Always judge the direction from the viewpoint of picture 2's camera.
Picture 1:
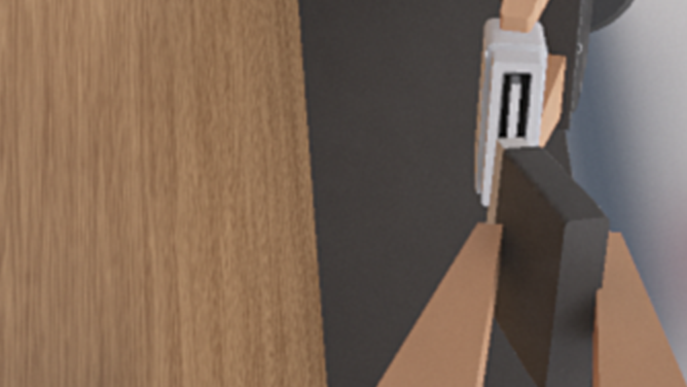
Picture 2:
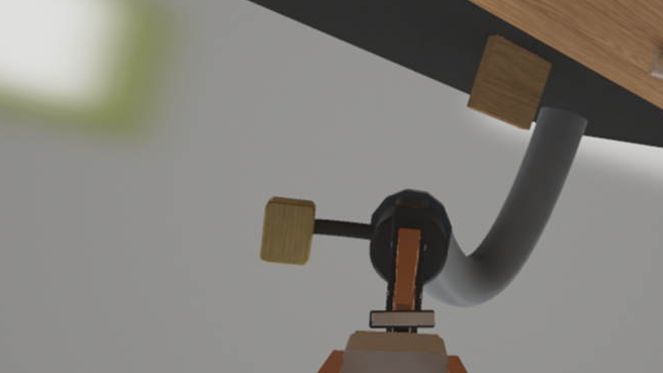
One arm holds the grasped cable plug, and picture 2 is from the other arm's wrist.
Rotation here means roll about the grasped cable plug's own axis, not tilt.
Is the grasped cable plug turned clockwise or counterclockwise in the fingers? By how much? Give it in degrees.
counterclockwise, 2.8°
